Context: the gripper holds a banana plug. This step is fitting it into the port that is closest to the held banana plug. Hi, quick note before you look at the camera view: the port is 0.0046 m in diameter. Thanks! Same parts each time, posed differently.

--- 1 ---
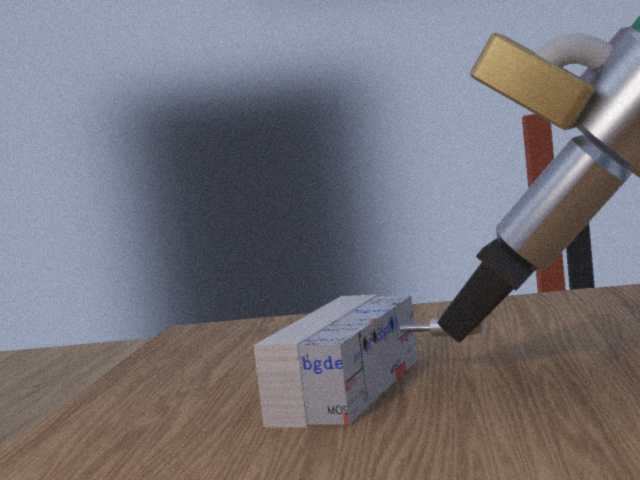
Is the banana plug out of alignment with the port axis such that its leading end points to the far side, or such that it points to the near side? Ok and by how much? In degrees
0 degrees
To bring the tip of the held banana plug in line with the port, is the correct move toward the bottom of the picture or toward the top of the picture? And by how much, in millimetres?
2.8 mm up

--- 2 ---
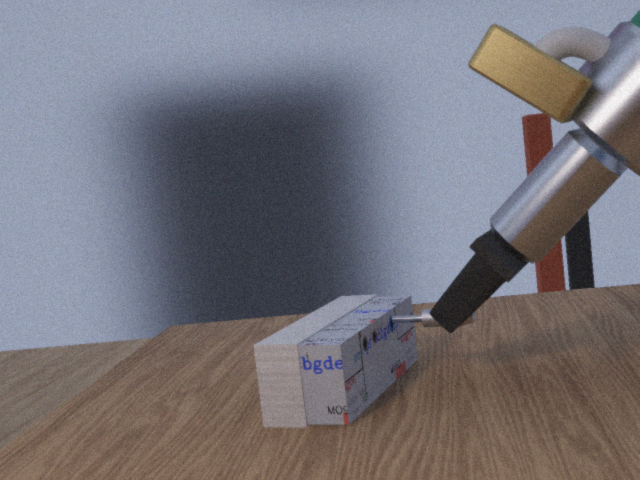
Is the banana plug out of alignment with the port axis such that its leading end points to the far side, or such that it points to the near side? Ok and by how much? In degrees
0 degrees
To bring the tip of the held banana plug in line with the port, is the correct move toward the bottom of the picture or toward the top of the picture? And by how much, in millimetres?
2.3 mm down

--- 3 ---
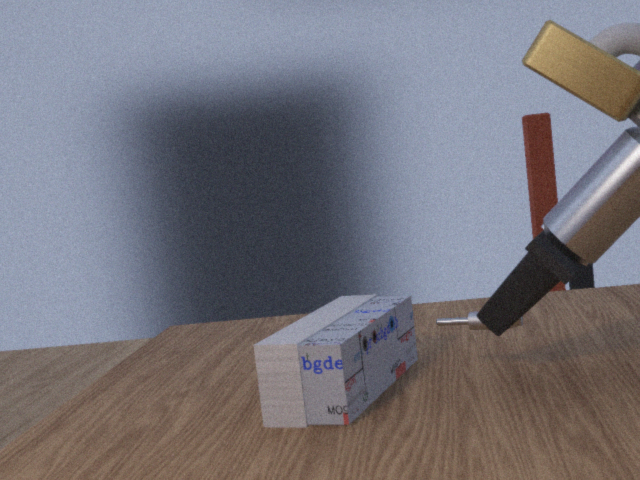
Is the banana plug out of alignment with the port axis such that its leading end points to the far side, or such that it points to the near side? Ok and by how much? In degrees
0 degrees
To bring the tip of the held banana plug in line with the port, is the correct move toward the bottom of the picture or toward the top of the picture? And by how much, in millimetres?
0.0 mm

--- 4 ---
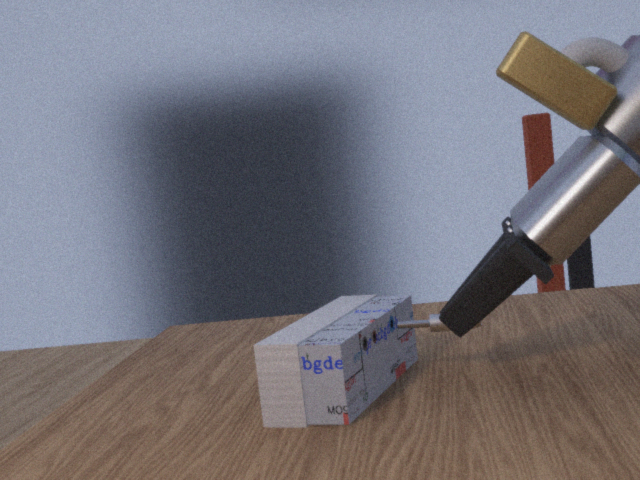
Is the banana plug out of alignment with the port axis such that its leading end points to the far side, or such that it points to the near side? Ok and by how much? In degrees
12 degrees to the near side
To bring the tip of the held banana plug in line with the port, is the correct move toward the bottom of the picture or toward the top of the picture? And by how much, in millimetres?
0.9 mm up

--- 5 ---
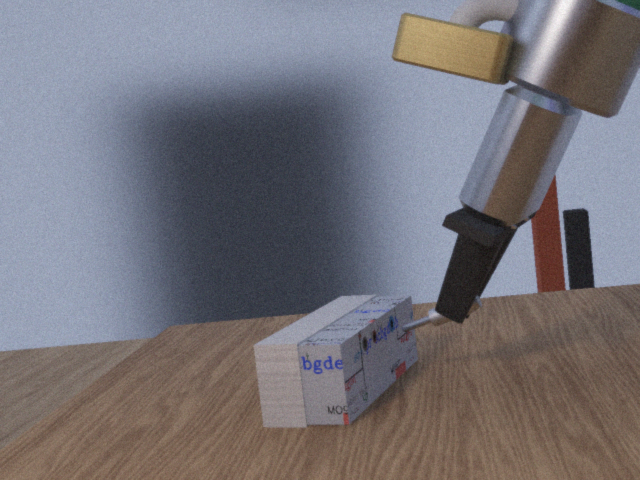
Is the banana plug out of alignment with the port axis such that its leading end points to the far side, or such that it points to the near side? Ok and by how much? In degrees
5 degrees to the far side
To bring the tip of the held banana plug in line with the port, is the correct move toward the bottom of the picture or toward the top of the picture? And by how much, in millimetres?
3.0 mm up

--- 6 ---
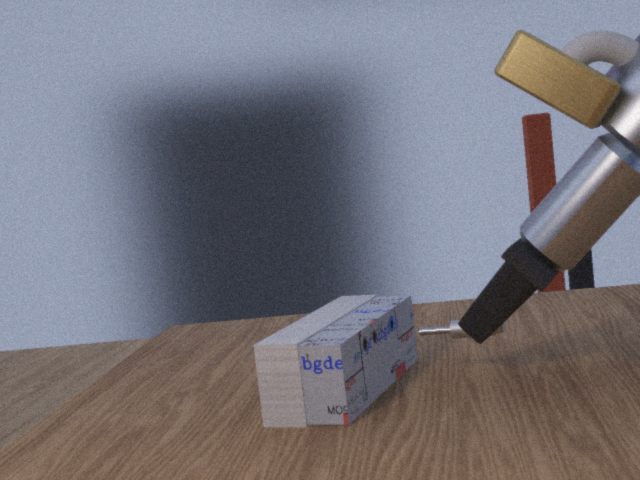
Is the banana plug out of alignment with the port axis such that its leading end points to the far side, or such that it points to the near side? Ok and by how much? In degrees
2 degrees to the near side
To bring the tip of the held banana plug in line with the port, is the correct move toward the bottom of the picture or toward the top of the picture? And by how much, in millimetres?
4.8 mm up

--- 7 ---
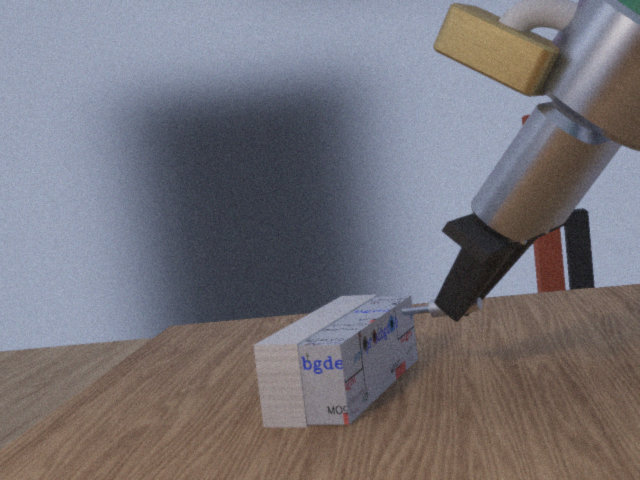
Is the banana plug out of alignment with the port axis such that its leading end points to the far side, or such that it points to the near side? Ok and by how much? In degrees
11 degrees to the far side
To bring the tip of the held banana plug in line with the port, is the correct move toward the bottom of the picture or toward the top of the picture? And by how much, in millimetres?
6.2 mm down

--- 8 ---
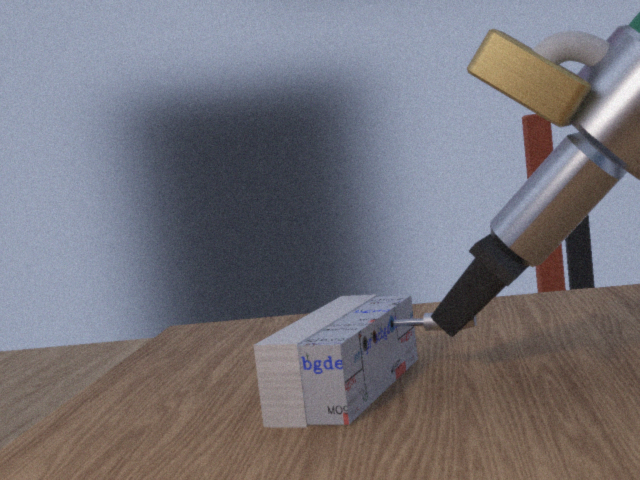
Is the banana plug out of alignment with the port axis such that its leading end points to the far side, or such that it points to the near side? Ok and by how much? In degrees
0 degrees
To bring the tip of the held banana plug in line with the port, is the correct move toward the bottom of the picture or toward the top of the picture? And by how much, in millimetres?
0.4 mm down
